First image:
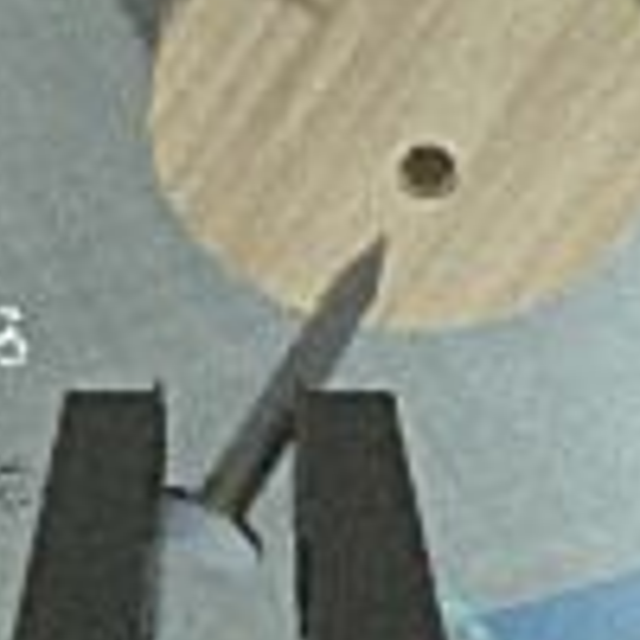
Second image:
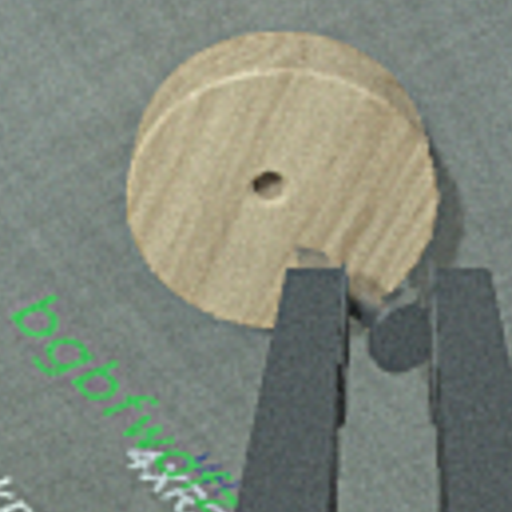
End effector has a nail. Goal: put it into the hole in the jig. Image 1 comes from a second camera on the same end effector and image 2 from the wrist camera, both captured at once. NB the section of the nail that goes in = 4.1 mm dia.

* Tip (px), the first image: (385, 235)
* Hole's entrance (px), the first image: (427, 170)
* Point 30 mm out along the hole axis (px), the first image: (423, 404)
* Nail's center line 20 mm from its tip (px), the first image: (275, 417)
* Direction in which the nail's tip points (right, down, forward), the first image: [0.47, -0.61, 0.64]
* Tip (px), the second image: (295, 247)
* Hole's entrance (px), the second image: (269, 189)
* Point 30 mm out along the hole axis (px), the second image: (271, 318)
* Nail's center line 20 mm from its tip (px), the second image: (359, 302)
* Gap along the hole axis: 12.2 mm
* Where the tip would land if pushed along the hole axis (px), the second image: (293, 199)
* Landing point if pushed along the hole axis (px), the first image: (389, 150)
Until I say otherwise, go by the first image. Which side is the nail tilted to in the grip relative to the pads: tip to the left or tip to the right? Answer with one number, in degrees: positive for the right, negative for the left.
28
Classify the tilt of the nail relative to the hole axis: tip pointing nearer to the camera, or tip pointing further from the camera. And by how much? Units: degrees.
12 deg nearer
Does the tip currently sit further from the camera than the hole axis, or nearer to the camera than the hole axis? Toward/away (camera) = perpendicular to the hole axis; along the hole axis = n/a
Nearer
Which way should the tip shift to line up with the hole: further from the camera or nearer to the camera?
Further
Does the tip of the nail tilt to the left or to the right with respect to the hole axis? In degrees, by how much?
23 deg right
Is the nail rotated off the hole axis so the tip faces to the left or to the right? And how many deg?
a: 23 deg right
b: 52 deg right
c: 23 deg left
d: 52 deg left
a
